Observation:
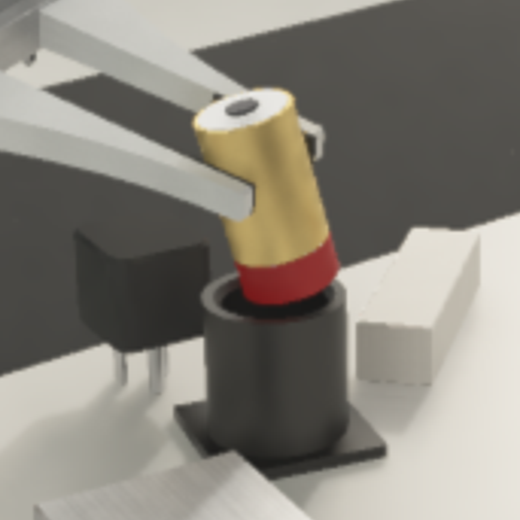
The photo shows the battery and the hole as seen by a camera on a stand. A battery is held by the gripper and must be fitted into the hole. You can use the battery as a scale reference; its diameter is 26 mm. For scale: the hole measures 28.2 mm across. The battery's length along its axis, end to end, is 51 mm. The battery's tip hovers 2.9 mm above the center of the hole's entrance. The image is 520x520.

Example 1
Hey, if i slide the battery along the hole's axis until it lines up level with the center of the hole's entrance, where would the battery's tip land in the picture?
(292, 290)
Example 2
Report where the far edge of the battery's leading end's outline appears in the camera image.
(290, 259)
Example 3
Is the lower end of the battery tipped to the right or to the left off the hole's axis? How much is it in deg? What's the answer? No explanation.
13° right
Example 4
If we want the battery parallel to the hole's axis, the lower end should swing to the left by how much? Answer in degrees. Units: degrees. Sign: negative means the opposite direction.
13
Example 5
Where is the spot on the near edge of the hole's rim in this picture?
(274, 316)
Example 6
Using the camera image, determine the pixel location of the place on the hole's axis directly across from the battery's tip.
(274, 284)
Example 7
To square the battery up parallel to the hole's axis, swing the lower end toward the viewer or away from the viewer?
Toward
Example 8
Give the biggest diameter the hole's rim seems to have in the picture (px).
107
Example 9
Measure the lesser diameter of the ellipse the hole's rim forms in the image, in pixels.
42
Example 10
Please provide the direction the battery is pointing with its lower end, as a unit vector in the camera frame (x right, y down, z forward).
[0.20, 0.88, 0.43]
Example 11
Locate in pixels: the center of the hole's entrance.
(274, 294)
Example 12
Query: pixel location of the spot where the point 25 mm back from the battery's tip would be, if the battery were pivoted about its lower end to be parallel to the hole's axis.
(289, 191)
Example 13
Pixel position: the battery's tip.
(291, 280)
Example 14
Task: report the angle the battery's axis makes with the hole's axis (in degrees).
13
